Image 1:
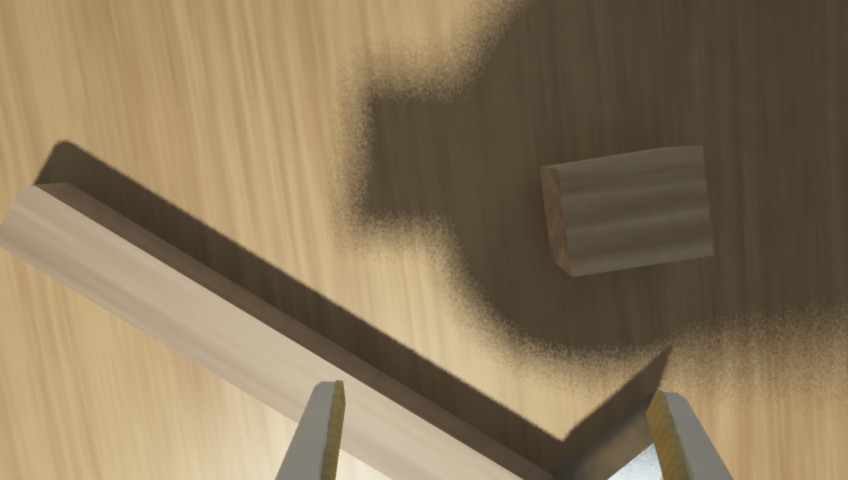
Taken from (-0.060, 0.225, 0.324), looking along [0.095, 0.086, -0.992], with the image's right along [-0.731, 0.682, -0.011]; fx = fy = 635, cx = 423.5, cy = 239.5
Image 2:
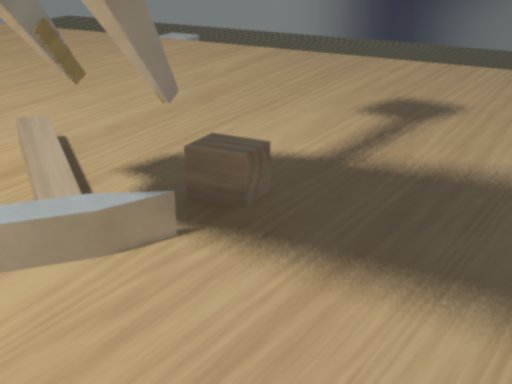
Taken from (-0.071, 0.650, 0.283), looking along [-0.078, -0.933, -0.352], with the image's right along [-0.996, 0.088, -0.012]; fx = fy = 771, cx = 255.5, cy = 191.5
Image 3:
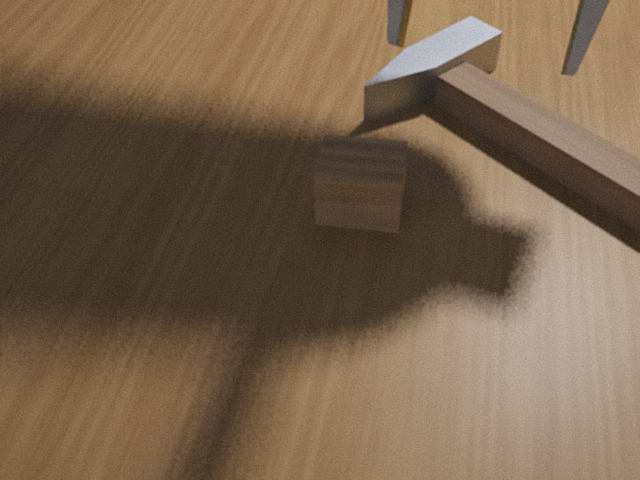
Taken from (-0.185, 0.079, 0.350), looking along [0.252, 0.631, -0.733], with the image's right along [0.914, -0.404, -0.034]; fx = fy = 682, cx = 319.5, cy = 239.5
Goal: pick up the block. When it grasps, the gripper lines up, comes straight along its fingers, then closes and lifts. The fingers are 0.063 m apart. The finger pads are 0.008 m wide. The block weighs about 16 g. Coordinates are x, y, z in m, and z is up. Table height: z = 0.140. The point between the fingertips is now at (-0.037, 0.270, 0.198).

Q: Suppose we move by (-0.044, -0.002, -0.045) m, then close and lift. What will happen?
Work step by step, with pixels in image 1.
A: Open fingertips: (478, 218) and (712, 226)
Their height above the table: 0.014 m
Way in: clear.
The fingers overlap it by 0.018 m from their tips.
Width at the pads: 0.036 m
Once gripped, the pads press on it head-on.
Weight: about 16 g
Center of mass: (620, 207)
The pads can hold that.
Answer: It's held firmly, and lifts cleanly.

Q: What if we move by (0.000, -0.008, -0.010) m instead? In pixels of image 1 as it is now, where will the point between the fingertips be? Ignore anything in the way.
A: (466, 352)

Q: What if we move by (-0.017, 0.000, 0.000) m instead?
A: (557, 343)

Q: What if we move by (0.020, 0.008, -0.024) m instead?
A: (449, 434)

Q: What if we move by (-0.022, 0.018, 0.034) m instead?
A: (707, 470)
